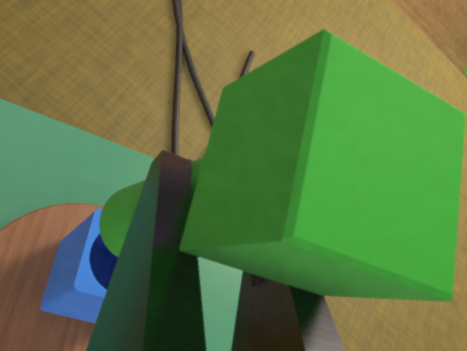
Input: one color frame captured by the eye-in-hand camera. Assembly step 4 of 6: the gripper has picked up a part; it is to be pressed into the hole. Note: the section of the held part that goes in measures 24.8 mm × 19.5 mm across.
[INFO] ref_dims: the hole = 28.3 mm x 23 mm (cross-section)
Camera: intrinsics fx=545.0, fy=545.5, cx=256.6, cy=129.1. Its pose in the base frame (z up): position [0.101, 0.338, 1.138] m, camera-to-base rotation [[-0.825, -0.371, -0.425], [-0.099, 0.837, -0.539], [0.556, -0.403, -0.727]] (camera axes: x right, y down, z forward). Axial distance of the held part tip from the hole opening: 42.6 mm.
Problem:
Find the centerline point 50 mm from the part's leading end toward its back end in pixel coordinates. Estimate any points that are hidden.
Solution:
(204, 207)

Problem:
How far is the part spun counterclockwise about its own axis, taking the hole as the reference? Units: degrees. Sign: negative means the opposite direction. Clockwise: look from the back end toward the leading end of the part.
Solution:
0.0

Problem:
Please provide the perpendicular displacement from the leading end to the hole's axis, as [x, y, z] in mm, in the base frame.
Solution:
[-12.9, -1.7, 0.0]

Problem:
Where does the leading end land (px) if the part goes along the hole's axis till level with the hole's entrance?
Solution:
(93, 253)

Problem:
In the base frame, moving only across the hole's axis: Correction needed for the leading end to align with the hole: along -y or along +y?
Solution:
-y

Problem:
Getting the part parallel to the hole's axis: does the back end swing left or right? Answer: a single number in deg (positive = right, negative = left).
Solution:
0.6

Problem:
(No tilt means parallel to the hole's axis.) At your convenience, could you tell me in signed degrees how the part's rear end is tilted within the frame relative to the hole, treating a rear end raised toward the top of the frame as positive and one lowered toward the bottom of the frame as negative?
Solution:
-11.7°

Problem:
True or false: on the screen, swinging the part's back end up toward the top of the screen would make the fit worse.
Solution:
False

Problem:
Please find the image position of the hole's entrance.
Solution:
(124, 258)

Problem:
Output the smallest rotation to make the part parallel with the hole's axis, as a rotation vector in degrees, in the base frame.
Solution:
[12, 1, 0]

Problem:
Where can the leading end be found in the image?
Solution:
(136, 223)

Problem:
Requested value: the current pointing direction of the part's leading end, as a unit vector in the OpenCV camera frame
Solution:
[-0.54, 0.22, 0.82]

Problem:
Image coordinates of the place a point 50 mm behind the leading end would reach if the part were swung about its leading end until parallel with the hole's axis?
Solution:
(210, 171)

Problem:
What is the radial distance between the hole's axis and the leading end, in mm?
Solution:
13.0 mm
